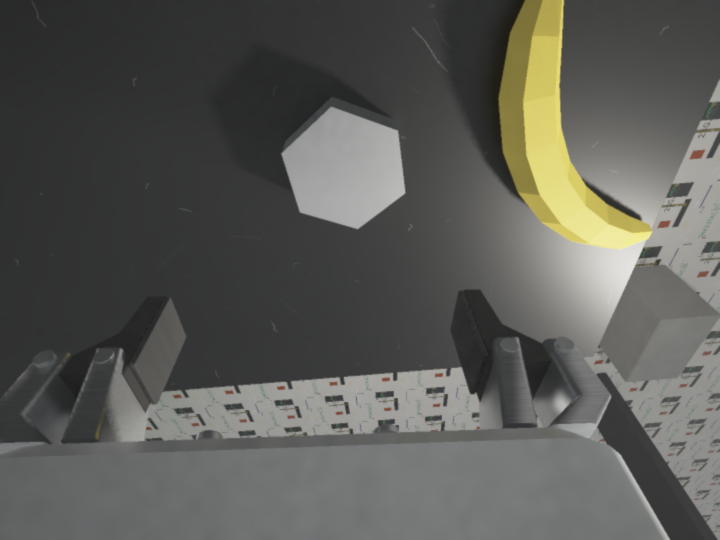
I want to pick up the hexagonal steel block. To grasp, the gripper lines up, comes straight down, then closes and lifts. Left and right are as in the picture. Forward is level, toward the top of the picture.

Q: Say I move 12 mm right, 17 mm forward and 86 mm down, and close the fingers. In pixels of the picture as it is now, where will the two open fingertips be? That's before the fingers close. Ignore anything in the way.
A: (254, 166) and (442, 164)

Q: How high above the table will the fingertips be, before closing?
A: 21 mm

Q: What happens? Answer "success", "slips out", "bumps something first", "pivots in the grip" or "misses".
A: misses

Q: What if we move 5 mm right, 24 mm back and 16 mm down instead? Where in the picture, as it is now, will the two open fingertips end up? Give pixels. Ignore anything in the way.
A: (221, 332) and (447, 326)

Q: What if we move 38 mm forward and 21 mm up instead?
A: (100, 262) and (498, 254)
